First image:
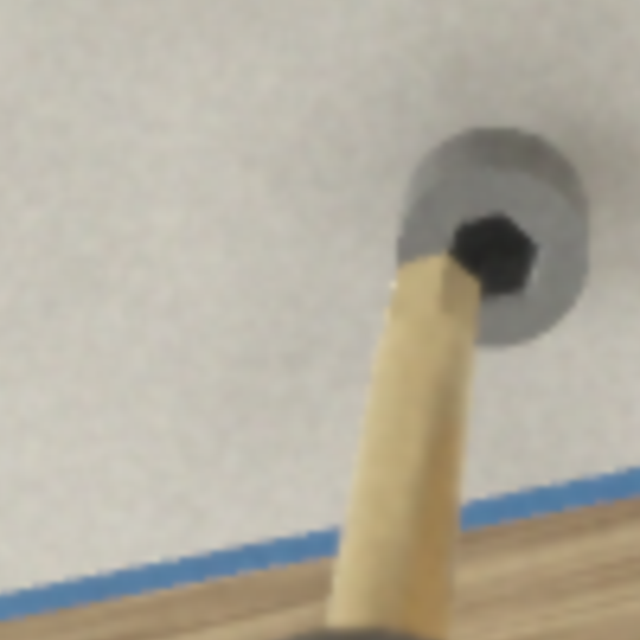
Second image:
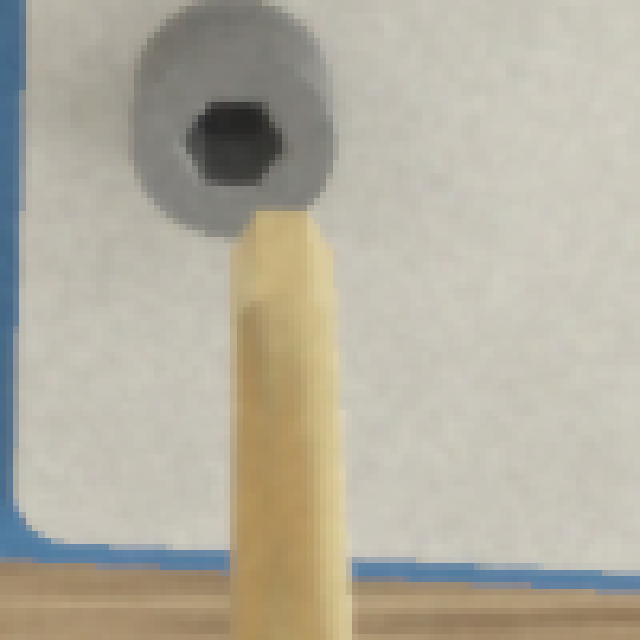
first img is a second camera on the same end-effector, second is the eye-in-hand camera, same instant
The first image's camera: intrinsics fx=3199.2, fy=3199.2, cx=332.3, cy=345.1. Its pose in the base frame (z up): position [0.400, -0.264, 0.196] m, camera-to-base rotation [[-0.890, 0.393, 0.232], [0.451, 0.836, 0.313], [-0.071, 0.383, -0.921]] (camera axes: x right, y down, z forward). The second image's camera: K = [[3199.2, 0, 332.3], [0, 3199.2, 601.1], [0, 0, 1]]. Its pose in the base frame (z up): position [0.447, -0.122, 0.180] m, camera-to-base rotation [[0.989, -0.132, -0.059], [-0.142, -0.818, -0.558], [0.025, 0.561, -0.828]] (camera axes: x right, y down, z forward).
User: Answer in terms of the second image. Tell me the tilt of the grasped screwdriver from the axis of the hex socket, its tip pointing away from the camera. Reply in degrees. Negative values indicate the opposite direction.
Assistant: -1.3
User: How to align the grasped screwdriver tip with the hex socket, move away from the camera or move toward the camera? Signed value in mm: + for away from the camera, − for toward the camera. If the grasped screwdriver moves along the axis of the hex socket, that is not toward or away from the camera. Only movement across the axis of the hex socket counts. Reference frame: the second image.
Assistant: -1.9
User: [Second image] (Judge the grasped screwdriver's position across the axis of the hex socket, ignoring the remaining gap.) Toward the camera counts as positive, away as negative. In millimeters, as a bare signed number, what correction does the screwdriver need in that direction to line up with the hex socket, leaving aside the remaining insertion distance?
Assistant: 1.9
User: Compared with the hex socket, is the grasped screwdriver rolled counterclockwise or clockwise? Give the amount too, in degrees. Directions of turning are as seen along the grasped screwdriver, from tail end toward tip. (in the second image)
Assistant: counterclockwise, 3.6°
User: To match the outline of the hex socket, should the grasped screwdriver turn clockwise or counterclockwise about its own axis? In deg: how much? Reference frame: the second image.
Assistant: clockwise, 3.6°
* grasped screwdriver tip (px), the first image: (434, 295)
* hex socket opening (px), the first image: (492, 259)
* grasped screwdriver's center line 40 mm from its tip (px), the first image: (392, 593)
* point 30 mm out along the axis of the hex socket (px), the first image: (477, 464)
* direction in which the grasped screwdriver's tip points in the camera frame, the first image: [0.08, -0.36, 0.93]
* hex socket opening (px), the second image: (233, 147)
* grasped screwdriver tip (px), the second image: (281, 247)
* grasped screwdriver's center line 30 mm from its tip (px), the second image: (289, 554)
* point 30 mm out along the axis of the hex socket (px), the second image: (232, 415)
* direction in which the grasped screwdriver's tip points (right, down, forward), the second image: [-0.03, -0.58, 0.81]
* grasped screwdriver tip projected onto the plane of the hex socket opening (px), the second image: (279, 177)
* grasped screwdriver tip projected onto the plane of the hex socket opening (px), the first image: (440, 242)
